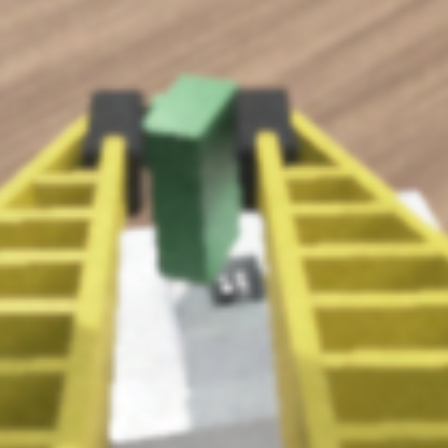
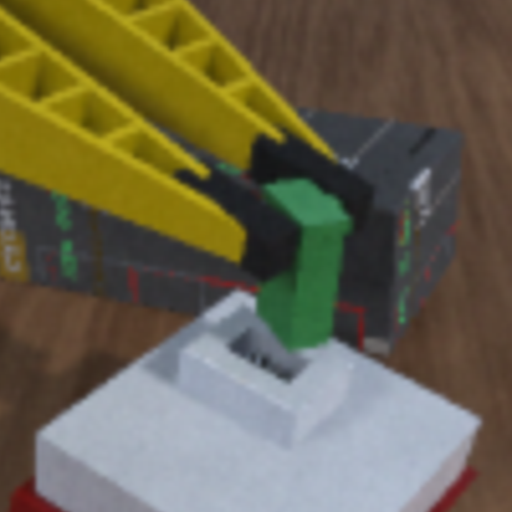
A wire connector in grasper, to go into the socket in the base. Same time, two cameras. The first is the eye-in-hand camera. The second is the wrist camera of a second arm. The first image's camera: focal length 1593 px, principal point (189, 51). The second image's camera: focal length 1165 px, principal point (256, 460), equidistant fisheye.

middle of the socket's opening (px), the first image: (235, 279)
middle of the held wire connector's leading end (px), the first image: (200, 257)
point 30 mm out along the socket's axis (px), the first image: (217, 48)
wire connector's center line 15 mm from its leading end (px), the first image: (192, 150)
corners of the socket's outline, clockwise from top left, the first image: (199, 259), (255, 252), (273, 300), (213, 308)
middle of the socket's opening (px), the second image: (268, 354)
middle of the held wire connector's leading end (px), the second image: (291, 329)
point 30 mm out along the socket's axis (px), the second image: (306, 176)
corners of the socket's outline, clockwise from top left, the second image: (223, 347), (250, 327), (314, 361), (288, 383)
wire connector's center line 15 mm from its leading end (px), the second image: (302, 240)
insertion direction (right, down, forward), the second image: [-0.15, 0.72, 0.68]
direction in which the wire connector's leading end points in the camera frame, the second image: [-0.08, 0.76, 0.65]
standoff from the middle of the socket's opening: 3 mm
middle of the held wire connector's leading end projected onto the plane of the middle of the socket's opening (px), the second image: (288, 346)
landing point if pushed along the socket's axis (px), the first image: (202, 280)

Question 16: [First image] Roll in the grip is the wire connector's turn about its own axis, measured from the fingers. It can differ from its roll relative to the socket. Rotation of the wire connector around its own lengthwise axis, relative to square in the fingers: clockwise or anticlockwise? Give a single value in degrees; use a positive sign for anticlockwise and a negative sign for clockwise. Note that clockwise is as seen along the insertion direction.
-23

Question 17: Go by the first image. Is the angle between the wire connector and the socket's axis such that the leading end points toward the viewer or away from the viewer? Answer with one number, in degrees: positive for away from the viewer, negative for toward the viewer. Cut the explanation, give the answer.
5

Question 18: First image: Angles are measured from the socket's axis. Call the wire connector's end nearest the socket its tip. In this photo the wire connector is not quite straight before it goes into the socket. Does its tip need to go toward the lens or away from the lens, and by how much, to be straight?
Toward the lens, 5°

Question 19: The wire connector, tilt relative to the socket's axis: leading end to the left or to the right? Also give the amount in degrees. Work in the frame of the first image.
left, 1 degree

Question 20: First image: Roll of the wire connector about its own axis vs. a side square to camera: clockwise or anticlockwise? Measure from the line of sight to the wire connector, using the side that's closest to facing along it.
clockwise

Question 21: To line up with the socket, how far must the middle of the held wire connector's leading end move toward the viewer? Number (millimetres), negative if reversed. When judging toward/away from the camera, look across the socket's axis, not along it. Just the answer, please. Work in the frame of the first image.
0

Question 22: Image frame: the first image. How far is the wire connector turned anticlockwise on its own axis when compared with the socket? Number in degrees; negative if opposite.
-31

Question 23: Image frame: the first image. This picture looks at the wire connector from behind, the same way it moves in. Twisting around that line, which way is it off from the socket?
Clockwise.
